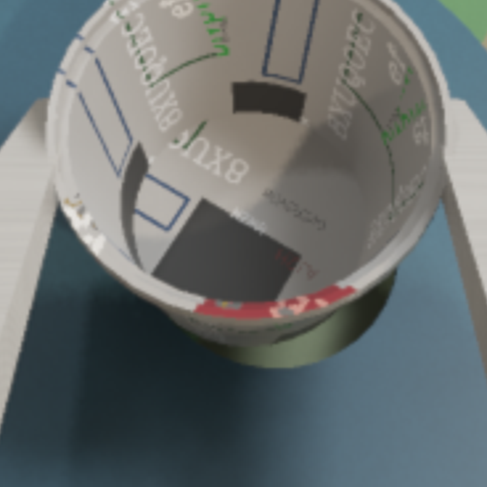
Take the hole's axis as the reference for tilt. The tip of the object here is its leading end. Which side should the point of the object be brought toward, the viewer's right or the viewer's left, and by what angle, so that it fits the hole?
The viewer's left, 7.1°

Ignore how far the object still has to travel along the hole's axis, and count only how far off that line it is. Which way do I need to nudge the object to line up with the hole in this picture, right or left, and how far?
Right, 3 mm

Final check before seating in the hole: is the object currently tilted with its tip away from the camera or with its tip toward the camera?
It is tilted with its tip 4.7° away from the camera.

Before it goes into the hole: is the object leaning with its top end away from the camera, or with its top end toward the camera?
toward

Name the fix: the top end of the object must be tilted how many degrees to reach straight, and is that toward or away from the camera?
4.7 degrees away from the camera

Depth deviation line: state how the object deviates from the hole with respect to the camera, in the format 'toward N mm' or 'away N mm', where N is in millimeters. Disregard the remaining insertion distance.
toward 3 mm

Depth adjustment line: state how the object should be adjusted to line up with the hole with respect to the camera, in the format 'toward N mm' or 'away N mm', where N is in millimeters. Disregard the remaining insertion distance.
away 3 mm

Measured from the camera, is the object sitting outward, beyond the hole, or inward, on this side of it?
Inward
